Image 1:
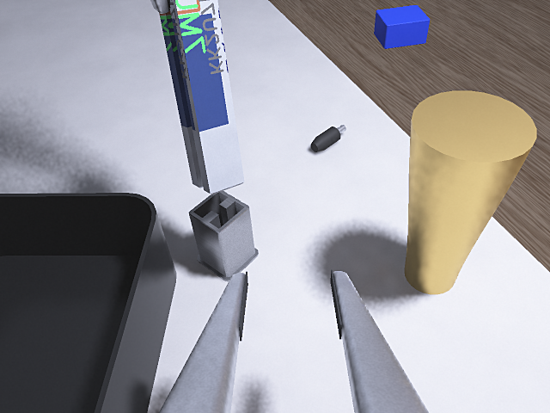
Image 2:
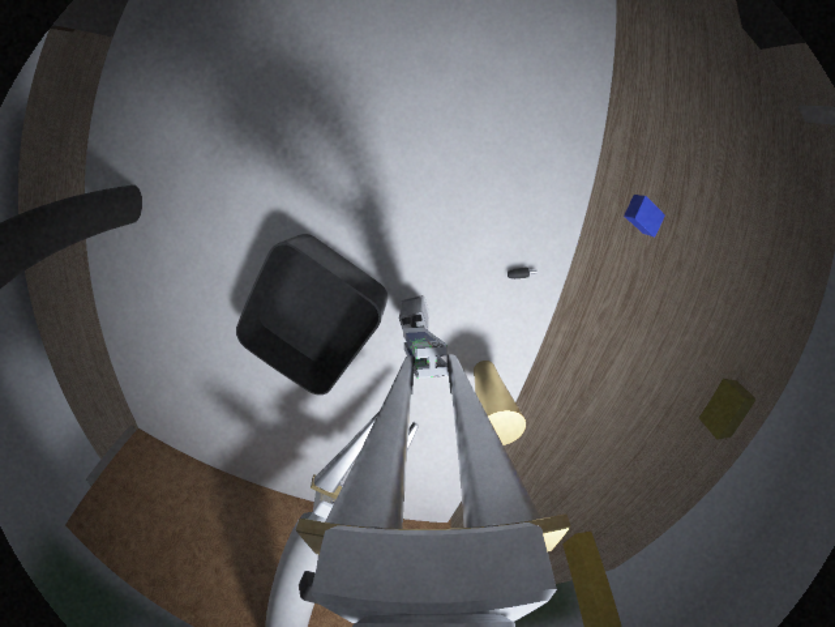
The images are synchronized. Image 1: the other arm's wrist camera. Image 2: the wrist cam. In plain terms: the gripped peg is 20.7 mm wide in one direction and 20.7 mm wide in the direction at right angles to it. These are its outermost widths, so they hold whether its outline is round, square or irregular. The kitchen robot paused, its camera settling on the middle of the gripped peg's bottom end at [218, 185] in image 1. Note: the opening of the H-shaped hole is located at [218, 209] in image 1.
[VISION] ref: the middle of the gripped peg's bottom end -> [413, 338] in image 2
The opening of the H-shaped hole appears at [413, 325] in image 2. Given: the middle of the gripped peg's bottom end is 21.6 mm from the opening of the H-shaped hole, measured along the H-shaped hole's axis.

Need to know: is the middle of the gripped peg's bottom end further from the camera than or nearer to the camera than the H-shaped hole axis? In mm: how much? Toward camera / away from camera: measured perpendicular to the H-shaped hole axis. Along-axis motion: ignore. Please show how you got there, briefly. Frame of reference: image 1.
Image 1: leading end at [218, 185], H-shaped hole at [218, 209]
Image 2: leading end at [413, 338], H-shaped hole at [413, 325]
Let g be the gap along the axis, d the offset away from image 1's camera, and s the offset to the right in image 1
s ≈ 2.3 mm
In image 1 it looks 13.0 mm out along the axis: 0.7 g + 0.71 d = 13.0
In image 2 it looks 12.6 mm out along the axis: 0.43 g - 0.86 d + 0.27 s = 12.6
Solving: g = 21.7 mm, d = -3.1 mm
Final answer: 3.1 mm nearer

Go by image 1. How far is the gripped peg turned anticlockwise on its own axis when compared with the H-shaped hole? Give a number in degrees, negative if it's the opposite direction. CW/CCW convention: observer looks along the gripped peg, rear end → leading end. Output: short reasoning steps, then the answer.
Across its leading end, its midline runs from [203, 190] to [233, 179]
Matched to the H-shaped hole, that would run from [205, 191] to [230, 179]
So it's rolled about 13° clockwise
Final answer: -13

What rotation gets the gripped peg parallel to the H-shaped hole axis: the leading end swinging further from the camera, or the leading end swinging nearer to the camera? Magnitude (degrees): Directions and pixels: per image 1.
21 degrees further
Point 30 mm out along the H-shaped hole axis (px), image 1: [211, 170]
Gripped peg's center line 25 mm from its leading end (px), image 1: [210, 140]
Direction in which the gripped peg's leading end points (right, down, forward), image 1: [0.11, 0.90, 0.41]
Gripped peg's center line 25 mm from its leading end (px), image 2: [416, 342]
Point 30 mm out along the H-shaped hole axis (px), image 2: [412, 338]
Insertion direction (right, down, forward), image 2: [0.01, -0.40, 0.91]
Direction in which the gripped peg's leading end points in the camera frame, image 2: [-0.14, -0.07, 0.99]
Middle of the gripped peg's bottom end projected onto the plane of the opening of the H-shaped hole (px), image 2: [414, 328]
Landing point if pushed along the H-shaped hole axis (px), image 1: [223, 212]

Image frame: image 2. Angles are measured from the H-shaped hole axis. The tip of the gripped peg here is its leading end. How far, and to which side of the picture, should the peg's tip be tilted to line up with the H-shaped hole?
7° to the right
